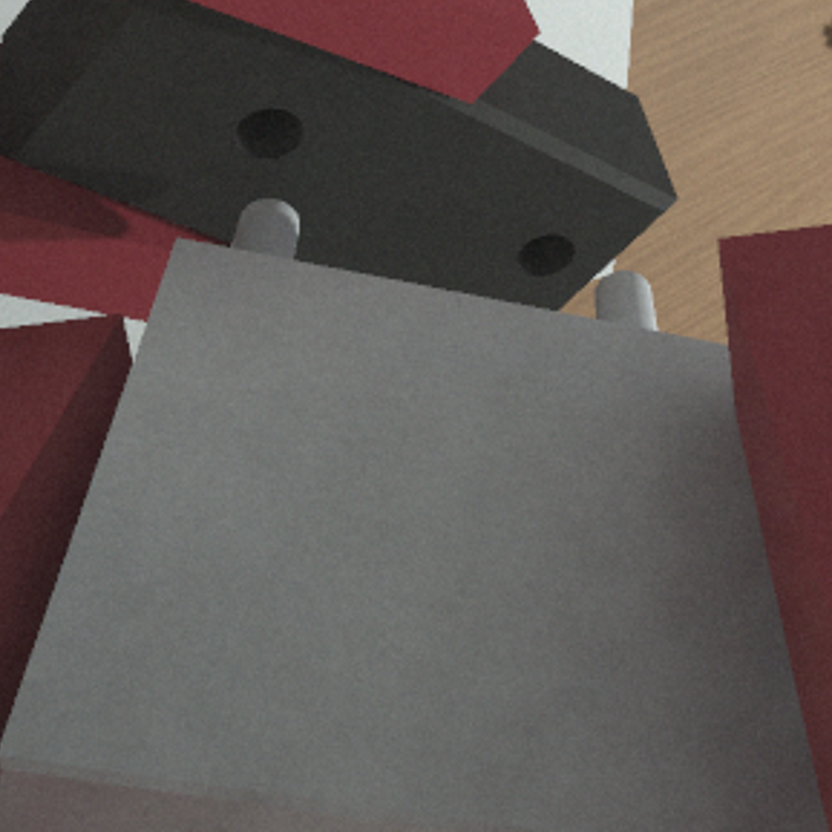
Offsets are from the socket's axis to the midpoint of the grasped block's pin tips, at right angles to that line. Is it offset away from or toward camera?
Away

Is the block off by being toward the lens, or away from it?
Away from the lens, 1.9 mm.

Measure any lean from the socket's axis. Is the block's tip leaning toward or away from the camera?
It's leaning away from the camera.

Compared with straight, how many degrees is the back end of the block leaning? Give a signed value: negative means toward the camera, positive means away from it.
-16.5°

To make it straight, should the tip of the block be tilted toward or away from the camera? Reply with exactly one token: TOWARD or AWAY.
TOWARD

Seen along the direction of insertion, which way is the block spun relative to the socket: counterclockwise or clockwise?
It's spun counterclockwise.

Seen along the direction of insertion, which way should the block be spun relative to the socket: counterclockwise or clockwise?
It should be spun clockwise.

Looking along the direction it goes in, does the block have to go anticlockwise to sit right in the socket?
No

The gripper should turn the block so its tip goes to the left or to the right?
So the tip goes to the left.

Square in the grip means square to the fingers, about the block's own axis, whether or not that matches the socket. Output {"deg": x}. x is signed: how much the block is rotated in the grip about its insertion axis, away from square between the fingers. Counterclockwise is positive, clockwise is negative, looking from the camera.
{"deg": -21.7}

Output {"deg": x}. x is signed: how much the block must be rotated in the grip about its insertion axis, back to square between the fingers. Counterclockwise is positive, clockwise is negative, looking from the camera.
{"deg": 21.7}

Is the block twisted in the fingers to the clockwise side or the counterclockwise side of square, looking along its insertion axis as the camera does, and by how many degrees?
the clockwise side, 21.7 degrees

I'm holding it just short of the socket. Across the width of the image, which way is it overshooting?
To the right.

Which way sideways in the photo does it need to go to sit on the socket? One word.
left
